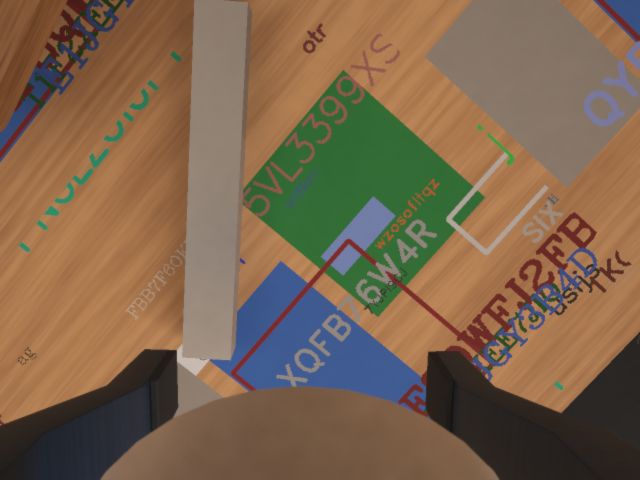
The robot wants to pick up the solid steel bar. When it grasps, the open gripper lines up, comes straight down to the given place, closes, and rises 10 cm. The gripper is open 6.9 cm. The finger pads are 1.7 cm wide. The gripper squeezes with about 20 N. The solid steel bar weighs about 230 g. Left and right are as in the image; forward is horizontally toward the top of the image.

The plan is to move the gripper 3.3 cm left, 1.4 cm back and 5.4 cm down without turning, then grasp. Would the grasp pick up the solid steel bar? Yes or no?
Yes

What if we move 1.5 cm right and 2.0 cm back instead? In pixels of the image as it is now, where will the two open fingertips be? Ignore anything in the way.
(235, 443) and (477, 443)
